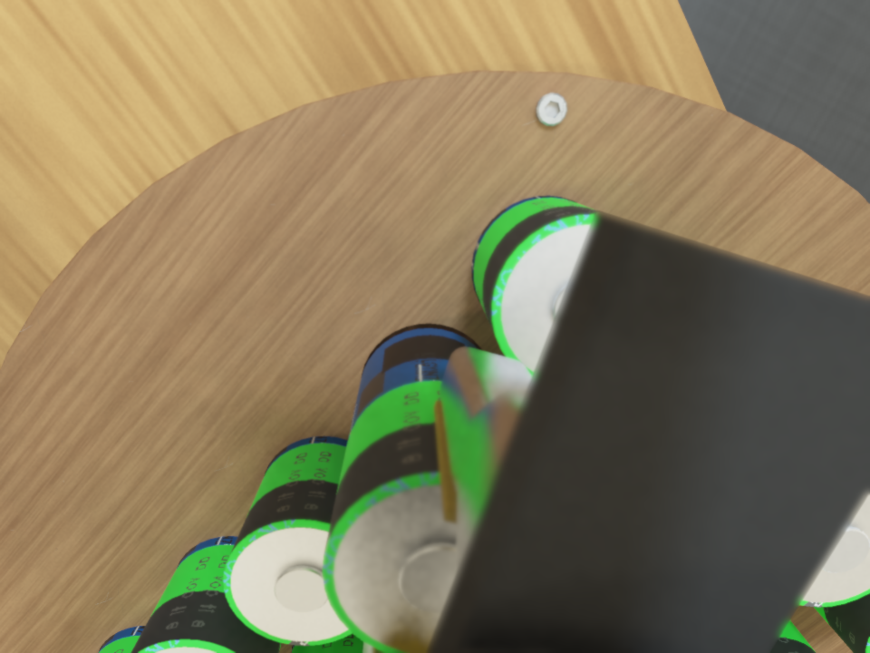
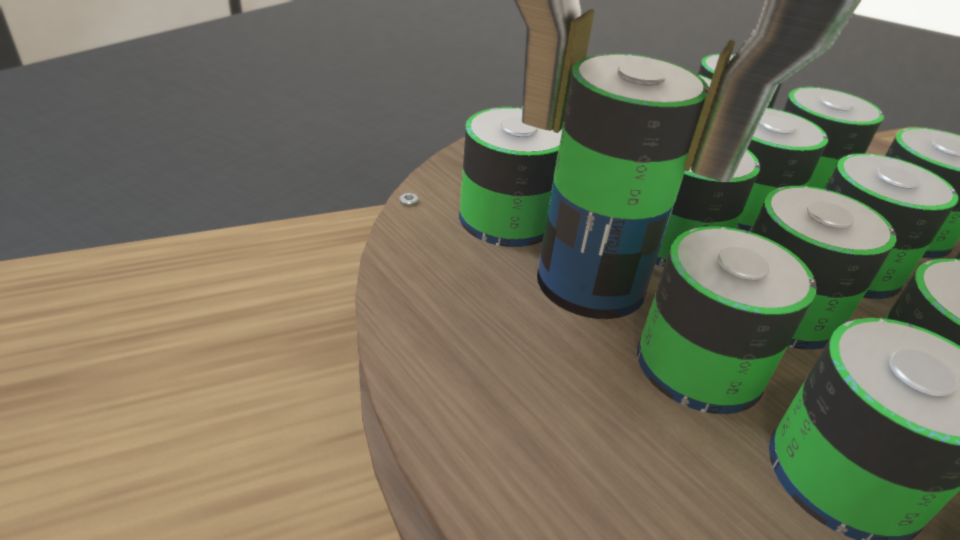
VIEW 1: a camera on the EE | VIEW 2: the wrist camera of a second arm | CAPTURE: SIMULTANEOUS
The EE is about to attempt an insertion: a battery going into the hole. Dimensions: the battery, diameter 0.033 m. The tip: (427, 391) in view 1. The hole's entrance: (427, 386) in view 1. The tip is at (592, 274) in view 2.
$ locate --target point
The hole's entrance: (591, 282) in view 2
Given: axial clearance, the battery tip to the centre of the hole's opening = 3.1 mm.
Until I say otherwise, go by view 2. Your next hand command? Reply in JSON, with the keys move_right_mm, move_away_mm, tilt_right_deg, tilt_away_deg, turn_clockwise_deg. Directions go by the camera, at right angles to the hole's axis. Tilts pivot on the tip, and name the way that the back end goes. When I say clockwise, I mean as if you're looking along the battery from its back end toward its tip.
{"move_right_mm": 0.1, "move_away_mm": 0.1, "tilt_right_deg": 0, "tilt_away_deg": 0, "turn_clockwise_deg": 0}
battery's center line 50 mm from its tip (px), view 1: (436, 524)
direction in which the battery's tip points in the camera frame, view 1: [-0.04, -0.31, 0.95]
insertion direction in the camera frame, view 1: [-0.04, -0.32, 0.95]
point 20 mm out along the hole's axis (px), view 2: (604, 227)
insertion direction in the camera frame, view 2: [-0.08, 0.79, 0.61]
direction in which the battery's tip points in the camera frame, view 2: [-0.08, 0.79, 0.61]
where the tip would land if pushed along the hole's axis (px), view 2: (590, 282)
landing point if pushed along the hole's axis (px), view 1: (427, 386)
